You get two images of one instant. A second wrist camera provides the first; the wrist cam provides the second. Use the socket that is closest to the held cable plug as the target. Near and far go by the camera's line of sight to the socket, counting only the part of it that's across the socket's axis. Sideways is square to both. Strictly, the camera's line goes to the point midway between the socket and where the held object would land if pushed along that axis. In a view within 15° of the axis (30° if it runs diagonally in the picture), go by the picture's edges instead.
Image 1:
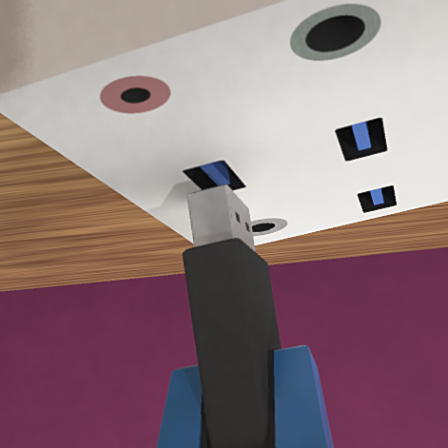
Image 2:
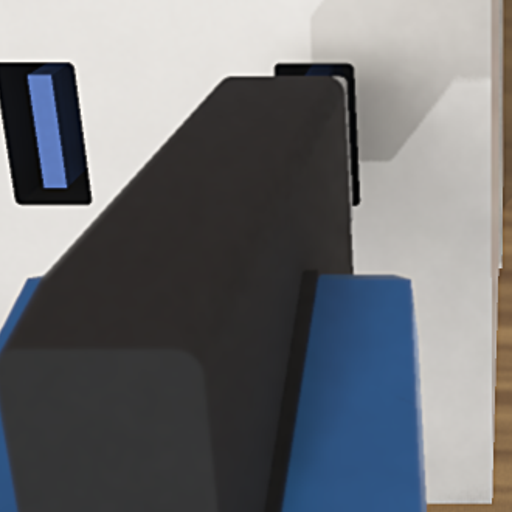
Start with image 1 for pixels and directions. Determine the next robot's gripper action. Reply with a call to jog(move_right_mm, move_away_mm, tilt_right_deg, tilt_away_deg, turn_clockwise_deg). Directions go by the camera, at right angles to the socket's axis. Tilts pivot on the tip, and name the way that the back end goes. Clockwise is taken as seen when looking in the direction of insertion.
jog(0.0, 0.0, 0, 0, 0)
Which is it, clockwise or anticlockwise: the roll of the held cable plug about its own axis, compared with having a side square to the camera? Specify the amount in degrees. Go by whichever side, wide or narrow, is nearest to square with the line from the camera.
anticlockwise, 15 deg
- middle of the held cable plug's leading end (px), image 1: [219, 201]
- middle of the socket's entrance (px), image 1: [215, 179]
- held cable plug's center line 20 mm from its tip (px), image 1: [236, 313]
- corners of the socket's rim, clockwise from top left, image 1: [181, 170], [223, 159], [247, 187], [209, 196]
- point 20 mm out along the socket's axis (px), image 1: [233, 290]
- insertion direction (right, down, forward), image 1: [-0.15, -0.98, 0.10]
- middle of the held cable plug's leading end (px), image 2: [310, 150]
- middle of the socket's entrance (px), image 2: [317, 136]
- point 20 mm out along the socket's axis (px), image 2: [272, 222]
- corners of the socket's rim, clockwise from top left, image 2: [273, 62], [354, 63], [360, 206], [283, 206]
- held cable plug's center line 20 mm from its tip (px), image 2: [262, 244]
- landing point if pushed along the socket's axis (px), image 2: [318, 136]
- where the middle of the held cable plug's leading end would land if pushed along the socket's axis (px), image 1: [215, 179]
